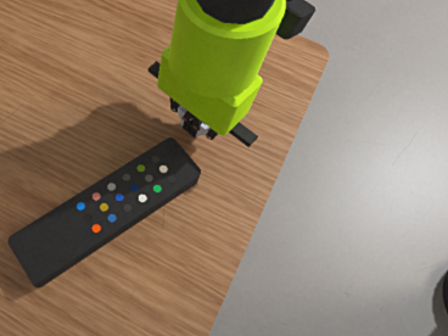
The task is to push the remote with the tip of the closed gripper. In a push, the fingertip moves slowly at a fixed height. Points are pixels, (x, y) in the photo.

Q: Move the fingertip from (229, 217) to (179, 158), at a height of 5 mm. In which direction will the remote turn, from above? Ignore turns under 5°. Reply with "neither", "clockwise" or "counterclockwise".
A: counterclockwise
